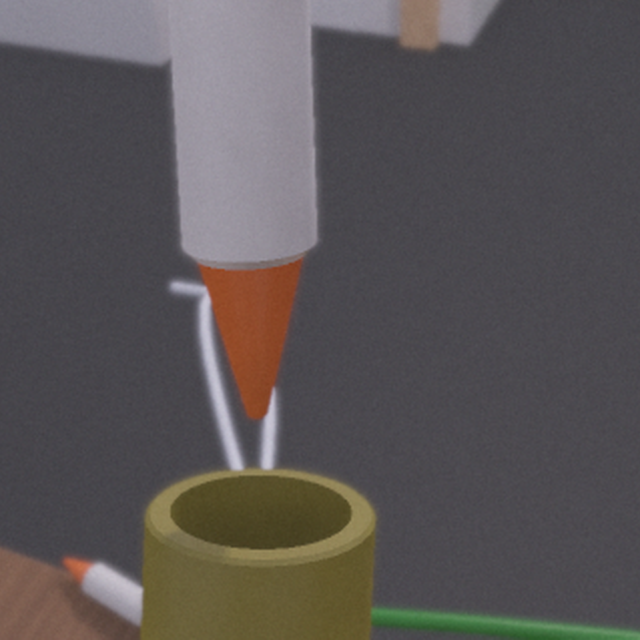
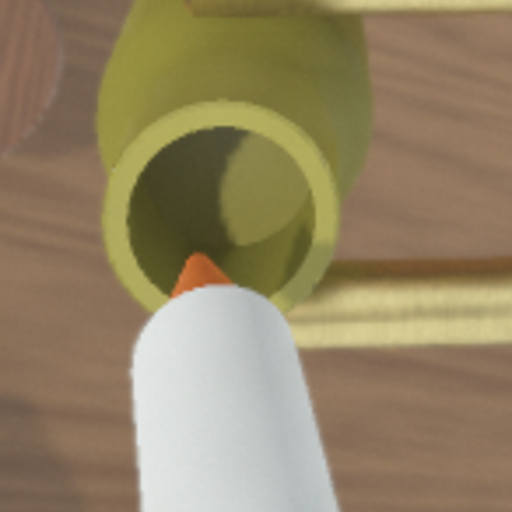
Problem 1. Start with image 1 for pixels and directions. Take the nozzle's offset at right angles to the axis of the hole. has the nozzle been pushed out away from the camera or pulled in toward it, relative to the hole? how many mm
pushed out away from the camera, 2 mm

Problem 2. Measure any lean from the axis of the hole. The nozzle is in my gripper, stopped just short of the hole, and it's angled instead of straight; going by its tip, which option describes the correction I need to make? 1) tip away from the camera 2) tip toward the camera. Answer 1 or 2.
2

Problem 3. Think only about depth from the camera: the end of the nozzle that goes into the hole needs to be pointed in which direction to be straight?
Toward the camera

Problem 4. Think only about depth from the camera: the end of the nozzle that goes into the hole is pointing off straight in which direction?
Away from the camera

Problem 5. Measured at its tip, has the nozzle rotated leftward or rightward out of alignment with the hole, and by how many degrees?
Rightward, 5°

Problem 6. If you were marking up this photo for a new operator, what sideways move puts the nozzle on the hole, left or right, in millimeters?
Right, 1 mm

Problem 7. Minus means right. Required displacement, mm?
-1 mm
